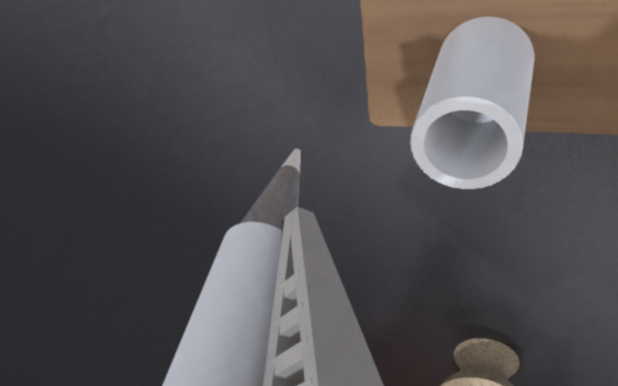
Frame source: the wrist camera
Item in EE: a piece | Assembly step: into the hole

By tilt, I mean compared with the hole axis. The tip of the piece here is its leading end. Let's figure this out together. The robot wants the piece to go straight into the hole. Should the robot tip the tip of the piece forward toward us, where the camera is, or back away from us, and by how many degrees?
Back away from us, 2 degrees.

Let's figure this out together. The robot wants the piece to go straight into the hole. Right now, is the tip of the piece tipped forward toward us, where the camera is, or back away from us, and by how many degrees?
Forward toward us, 2 degrees.

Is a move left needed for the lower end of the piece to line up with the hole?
no

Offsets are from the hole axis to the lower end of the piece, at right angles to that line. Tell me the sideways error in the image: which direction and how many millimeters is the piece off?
Left, 39 mm

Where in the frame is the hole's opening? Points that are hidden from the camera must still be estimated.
x=464, y=146

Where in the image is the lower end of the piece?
x=297, y=151

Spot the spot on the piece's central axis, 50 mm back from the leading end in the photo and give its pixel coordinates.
x=241, y=308

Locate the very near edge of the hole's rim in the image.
x=481, y=113

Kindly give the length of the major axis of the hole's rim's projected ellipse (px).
84 px

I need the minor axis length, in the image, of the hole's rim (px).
69 px

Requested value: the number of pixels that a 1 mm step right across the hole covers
3.9

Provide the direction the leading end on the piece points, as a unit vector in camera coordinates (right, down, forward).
[0.25, -0.71, 0.66]

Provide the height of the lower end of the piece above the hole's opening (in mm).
24 mm

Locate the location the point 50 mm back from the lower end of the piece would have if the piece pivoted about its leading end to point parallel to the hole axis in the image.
x=217, y=293

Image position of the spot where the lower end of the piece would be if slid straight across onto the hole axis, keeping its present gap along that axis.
x=451, y=202

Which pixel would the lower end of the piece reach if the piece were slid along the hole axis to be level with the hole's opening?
x=324, y=101
